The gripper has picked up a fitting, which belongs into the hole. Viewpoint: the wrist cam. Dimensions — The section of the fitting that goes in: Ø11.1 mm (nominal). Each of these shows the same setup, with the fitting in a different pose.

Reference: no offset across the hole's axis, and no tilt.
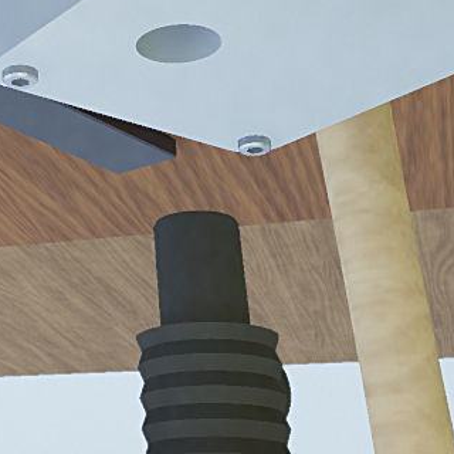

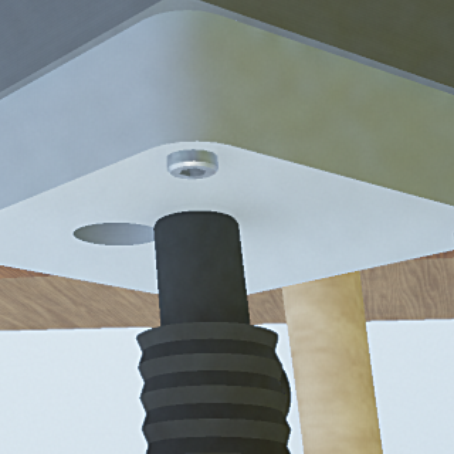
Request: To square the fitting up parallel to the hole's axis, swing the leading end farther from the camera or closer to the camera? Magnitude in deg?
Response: 2° closer
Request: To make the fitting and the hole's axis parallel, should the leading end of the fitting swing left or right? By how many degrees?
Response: 1° right

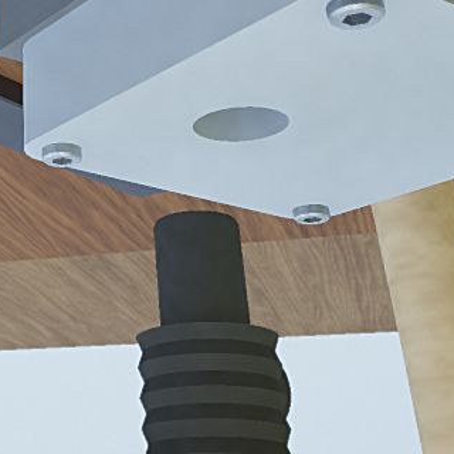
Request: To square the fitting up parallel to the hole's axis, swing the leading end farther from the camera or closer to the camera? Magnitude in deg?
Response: 2° closer
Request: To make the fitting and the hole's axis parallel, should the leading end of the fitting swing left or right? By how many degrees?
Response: 0°

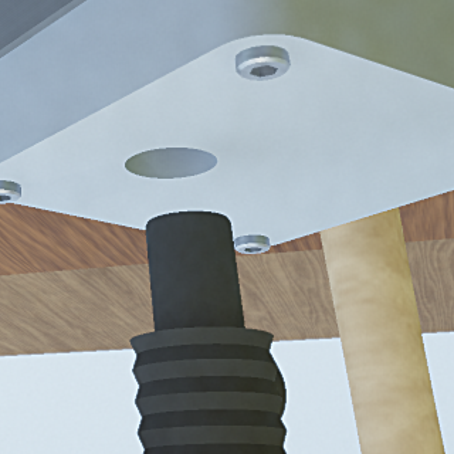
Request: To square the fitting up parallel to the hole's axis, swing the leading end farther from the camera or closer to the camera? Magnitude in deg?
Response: 2° farther
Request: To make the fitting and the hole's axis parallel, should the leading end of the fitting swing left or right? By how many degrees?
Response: 1° right

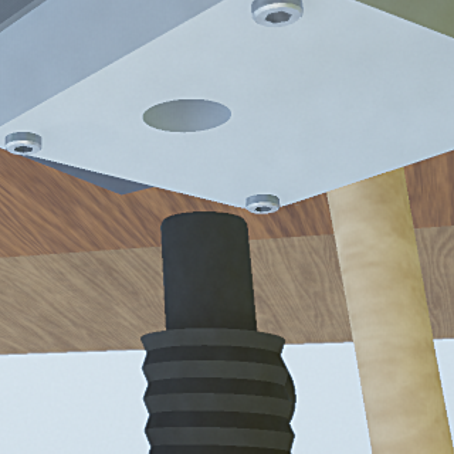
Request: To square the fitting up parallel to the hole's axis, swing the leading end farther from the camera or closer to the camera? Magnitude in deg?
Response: 2° farther
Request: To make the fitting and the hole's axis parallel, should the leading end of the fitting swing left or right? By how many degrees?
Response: 1° left

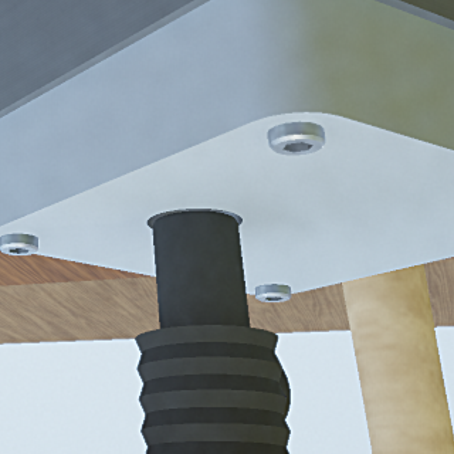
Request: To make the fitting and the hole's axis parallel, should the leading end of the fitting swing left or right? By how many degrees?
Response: 0°

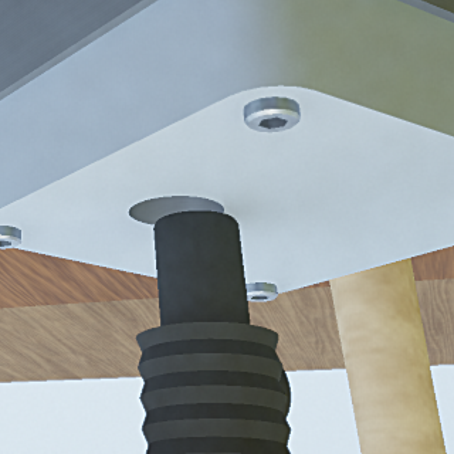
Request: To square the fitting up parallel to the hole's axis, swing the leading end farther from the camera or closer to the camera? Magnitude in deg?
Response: 0°
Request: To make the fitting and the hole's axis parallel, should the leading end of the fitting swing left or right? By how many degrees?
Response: 0°

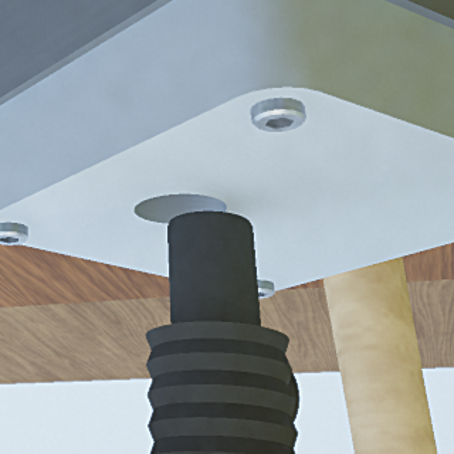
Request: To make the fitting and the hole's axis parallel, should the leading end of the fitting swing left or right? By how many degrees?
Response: 2° left
